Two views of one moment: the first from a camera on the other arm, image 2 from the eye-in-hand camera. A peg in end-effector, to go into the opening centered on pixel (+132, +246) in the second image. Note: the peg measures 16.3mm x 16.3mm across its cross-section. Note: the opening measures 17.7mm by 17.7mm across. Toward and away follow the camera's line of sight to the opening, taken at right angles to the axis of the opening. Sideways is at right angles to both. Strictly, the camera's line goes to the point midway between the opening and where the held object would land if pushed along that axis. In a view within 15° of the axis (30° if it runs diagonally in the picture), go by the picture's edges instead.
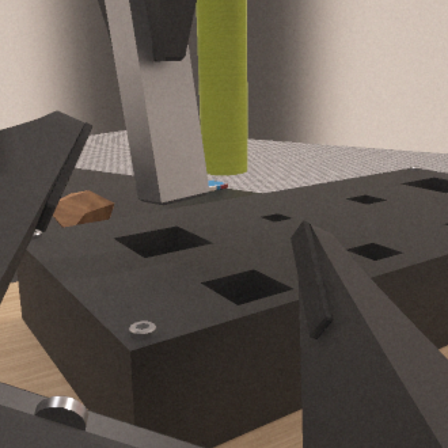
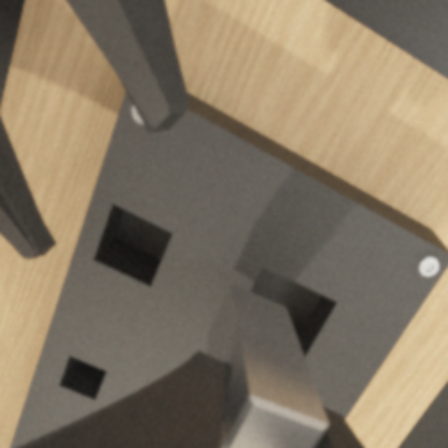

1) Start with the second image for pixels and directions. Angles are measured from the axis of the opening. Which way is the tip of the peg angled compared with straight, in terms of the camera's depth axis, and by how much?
Away from the camera, 3.7°
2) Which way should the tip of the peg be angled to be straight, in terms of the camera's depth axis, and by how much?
Toward the camera, 3.7°
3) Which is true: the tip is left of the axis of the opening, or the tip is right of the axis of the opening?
Right
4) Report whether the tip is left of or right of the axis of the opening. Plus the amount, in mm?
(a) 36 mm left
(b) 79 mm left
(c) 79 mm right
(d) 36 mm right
d
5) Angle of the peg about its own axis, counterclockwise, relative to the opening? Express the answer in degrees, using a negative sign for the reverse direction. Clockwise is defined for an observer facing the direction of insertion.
0.0
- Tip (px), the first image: (173,198)
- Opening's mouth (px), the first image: (246,285)
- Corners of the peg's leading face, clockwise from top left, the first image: (143,201), (182,192), (205,195), (163,205)
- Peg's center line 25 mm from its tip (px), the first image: (160,116)
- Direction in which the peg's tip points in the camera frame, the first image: [0.14, 0.97, 0.18]
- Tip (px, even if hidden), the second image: (245,320)
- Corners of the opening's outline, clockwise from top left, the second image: (112,203), (173,233), (151,287), (93,260)
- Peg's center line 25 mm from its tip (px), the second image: (253,360)
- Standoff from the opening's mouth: 17 mm
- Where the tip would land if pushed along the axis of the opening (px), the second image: (249,298)
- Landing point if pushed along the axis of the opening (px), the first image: (175,250)
